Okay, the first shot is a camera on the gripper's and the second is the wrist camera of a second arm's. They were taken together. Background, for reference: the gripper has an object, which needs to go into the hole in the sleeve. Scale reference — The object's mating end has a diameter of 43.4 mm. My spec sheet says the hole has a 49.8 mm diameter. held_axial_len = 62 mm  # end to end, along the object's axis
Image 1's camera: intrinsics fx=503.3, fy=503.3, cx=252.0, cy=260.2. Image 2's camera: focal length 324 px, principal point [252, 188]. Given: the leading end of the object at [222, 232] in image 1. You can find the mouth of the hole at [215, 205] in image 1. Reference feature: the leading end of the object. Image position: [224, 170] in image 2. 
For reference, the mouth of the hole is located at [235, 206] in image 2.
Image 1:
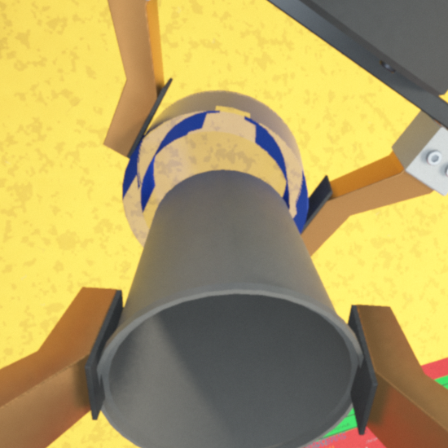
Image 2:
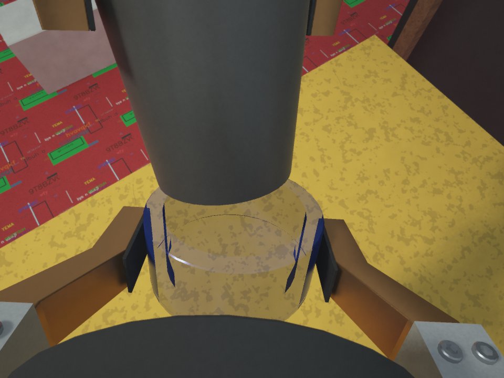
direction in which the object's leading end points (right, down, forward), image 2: [0.06, 0.87, 0.49]
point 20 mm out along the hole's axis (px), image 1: [210, 233]
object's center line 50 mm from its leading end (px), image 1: [230, 351]
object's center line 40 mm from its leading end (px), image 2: [210, 36]
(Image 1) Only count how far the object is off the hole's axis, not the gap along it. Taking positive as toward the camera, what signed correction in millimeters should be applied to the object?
+2.3 mm
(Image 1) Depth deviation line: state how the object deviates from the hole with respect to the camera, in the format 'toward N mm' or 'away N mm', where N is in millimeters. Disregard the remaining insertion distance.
away 2.3 mm
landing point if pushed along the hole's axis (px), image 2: [223, 204]
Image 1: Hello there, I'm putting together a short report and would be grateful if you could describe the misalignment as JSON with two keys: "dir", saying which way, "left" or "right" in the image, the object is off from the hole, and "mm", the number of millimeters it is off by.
{"dir": "right", "mm": 3.8}
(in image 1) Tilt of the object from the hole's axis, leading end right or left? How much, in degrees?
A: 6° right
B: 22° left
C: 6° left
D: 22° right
C
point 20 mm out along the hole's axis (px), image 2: [239, 155]
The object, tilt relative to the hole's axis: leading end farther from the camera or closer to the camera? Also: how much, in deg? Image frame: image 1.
closer, 5°
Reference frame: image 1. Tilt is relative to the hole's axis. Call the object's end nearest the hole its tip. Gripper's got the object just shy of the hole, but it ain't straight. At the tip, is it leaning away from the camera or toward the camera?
Toward
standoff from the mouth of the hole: 14.0 mm
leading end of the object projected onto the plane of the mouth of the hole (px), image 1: [225, 212]
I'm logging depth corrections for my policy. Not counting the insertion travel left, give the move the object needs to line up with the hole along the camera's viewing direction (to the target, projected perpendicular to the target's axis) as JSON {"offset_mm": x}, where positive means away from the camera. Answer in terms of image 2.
{"offset_mm": -0.8}
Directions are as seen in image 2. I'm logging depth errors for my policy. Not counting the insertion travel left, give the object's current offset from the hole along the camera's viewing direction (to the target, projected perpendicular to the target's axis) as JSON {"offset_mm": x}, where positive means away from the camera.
{"offset_mm": 0.8}
